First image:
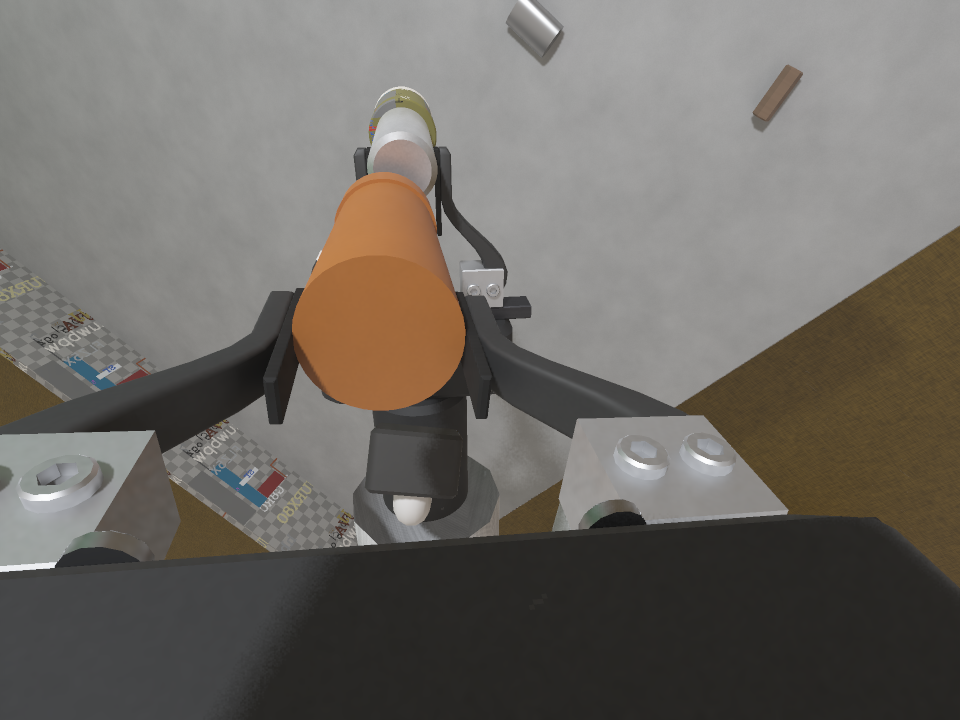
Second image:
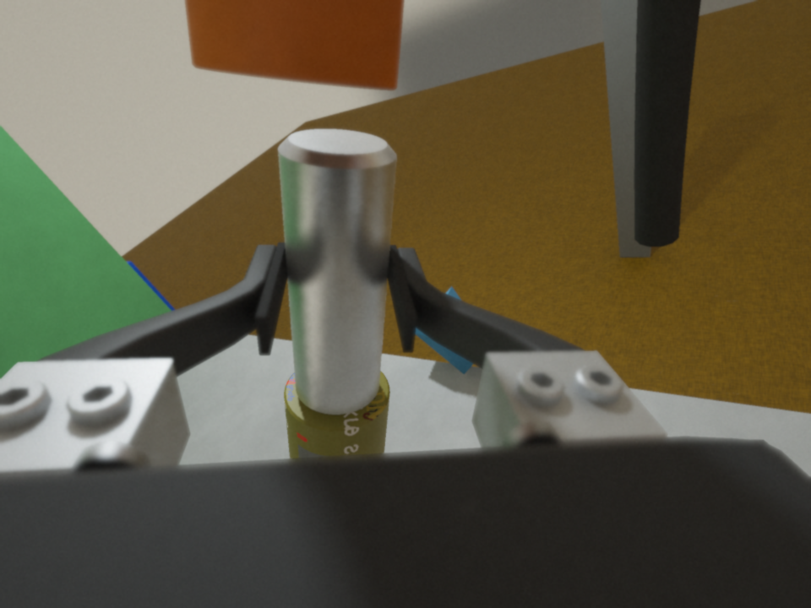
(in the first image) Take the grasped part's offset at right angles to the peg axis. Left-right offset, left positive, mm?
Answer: 6.0 mm
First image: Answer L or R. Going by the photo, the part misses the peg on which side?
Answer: L
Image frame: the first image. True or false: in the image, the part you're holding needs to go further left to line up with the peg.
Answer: False
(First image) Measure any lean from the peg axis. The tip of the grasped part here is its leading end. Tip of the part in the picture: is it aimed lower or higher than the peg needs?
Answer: lower
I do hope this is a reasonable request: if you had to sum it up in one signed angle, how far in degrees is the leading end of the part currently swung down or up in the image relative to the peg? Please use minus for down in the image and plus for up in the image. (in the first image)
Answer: -5.5°
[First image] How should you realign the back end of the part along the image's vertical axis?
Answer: Tilt it down
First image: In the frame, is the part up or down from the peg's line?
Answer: It's down from the line in the frame.
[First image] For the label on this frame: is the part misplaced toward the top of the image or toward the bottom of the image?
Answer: Bottom
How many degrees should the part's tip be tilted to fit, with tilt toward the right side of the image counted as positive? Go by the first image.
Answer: 1.6°
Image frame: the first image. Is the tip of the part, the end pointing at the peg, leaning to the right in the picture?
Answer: No
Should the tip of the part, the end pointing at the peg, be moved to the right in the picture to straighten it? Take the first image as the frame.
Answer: Yes
